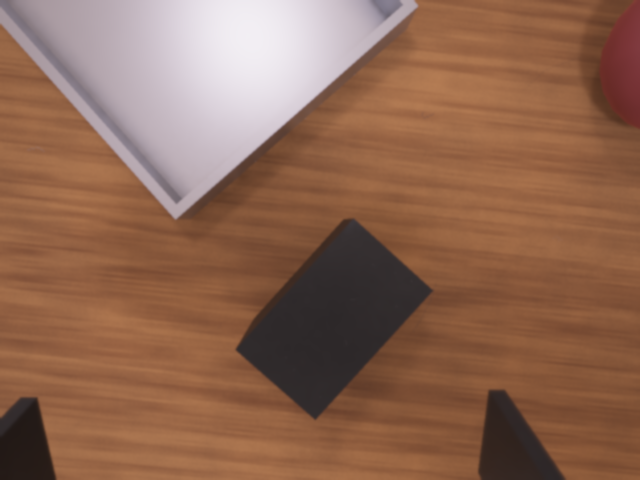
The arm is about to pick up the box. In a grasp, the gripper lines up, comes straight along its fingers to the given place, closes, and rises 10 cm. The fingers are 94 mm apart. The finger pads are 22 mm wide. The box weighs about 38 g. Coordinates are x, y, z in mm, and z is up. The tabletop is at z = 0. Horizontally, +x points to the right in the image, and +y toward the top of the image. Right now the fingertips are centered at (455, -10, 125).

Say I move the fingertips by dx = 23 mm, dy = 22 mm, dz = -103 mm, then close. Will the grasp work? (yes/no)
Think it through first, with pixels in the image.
Open fingertips: (235, 277) and (443, 275)
Their height above the table: 23 mm
Way in: clear.
The fingers overlap it by 35 mm from their tips.
Width at the pads: 74 mm
Once gripped, the pads press on it about 5° from head-on.
Weight: about 38 g
Center of mass: (331, 306)
The pads can hold that.
Answer: yes
